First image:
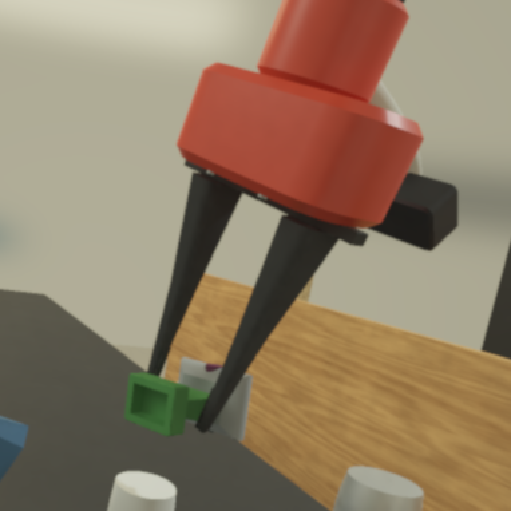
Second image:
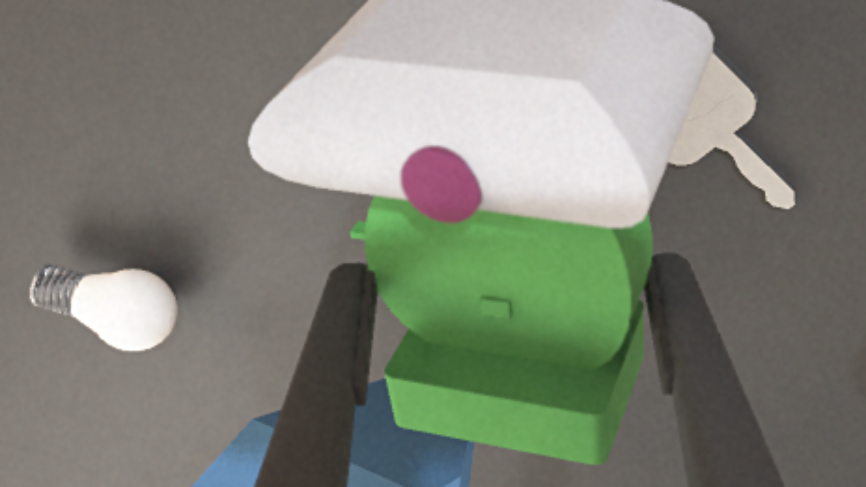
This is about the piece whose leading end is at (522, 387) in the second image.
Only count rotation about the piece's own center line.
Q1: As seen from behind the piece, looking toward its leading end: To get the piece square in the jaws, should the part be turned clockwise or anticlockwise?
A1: anticlockwise

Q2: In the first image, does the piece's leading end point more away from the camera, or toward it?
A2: toward

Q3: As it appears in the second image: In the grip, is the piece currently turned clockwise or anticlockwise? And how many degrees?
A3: clockwise, 19.9°
